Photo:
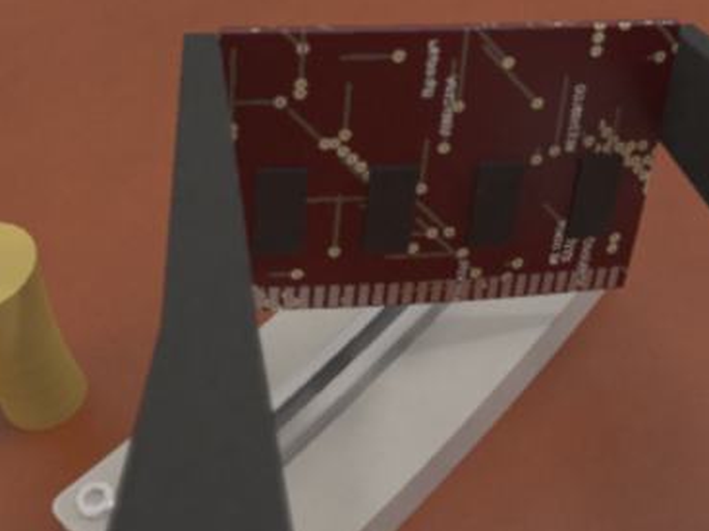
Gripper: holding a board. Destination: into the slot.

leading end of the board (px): [426, 301]
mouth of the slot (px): [357, 344]
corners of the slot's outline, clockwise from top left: [199, 477], [474, 215], [489, 222], [214, 488]
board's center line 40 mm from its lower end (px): [462, 32]
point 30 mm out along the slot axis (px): [325, 197]
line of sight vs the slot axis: 39°
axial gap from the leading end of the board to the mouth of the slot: 8.7 mm
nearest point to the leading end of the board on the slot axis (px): [349, 306]
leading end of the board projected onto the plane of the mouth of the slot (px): [431, 340]
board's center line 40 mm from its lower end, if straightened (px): [390, 72]
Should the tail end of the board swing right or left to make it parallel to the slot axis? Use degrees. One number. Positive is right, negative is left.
-14
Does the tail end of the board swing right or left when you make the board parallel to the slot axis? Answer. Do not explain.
left
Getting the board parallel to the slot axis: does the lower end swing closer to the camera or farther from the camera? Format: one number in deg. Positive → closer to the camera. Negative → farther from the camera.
-11
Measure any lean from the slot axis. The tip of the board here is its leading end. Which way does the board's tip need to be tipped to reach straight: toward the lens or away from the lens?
Away from the lens, by 11°.
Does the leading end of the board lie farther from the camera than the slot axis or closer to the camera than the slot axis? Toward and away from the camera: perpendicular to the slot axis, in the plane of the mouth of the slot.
closer
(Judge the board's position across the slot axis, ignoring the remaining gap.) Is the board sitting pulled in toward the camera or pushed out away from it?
Pulled in toward the camera, 1.9 mm.
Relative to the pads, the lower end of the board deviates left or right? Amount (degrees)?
0°
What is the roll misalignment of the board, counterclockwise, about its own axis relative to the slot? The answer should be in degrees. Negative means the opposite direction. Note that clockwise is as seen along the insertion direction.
-39
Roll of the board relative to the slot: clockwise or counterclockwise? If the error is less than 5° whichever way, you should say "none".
clockwise
